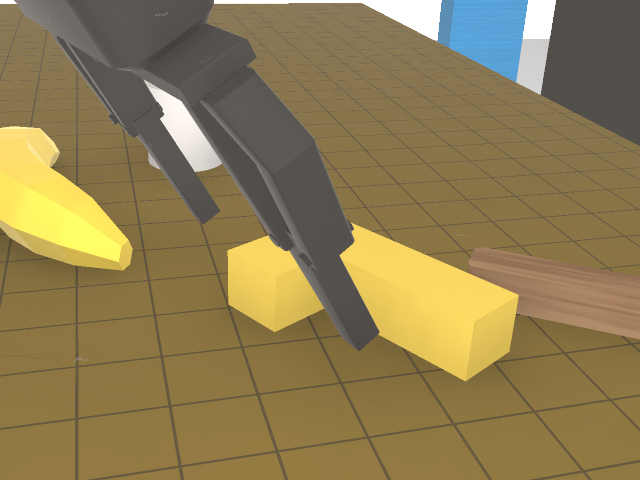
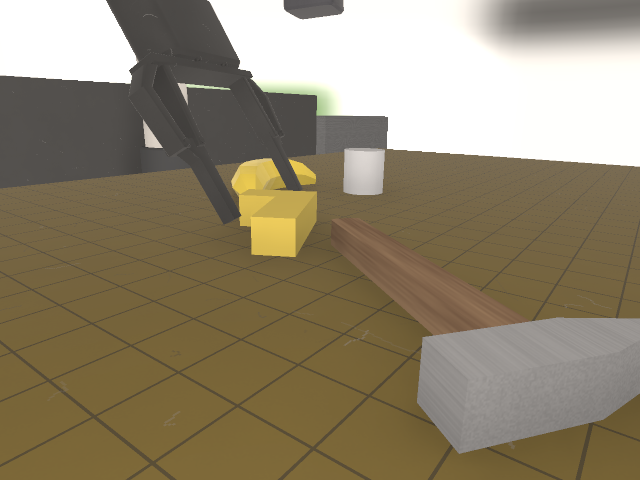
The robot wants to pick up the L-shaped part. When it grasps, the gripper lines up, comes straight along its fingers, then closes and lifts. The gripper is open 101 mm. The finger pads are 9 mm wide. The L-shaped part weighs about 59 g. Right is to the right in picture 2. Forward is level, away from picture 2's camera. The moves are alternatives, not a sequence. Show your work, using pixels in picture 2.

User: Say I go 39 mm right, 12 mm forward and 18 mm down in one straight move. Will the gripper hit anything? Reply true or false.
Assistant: Path of the gripper's tip: [269, 204] to [321, 224]
Height above the table: 13 mm to -6 mm
After 19 mm, a finger hits the L-shaped part at [268, 226].
Answer: true

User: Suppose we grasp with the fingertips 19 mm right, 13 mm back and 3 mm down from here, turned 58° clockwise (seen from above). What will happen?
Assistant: Open fingertips: [223, 214] and [361, 209]
Their height above the table: 10 mm
Way in: clear.
The fingers overlap it by 17 mm from their tips.
Width at the pads: 57 mm
Once gripped, the pads press on it head-on.
Weight: about 59 g
Center of mass: [281, 216]
The pads can hold that.
Answer: It's held firmly, and lifts cleanly.

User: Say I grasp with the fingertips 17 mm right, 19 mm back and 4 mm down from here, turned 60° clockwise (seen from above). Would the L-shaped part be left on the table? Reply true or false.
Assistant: Open fingertips: [217, 217] and [359, 213]
Their height above the table: 9 mm
Way in: clear.
The fingers overlap it by 18 mm from their tips.
Width at the pads: 57 mm
Once gripped, the pads press on it head-on.
Weight: about 59 g
Center of mass: [281, 216]
The pads can hold that.
Answer: false

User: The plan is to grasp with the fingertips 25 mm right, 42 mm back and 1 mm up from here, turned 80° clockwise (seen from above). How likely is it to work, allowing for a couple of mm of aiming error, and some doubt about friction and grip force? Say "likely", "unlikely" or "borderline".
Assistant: Open fingertips: [227, 212] and [378, 220]
Their height above the table: 13 mm
Way in: clear.
The fingers overlap it by 13 mm from their tips.
Width at the pads: 25 mm
Once gripped, the pads press on it head-on.
Weight: about 59 g
Center of mass: [281, 216]
The pads can hold that.
Answer: likely

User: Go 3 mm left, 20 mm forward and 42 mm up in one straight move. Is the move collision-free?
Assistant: Path of the gripper's tip: [269, 204] to [267, 144]
Height above the table: 13 mm to 55 mm
Nothing is in the way.
Answer: Yes.

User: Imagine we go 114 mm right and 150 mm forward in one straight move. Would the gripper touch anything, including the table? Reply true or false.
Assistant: Path of the gripper's tip: [269, 204] to [390, 177]
Height above the table: 13 mm to 13 mm
After 31 mm, a finger hits the L-shaped part at [274, 208].
Answer: true
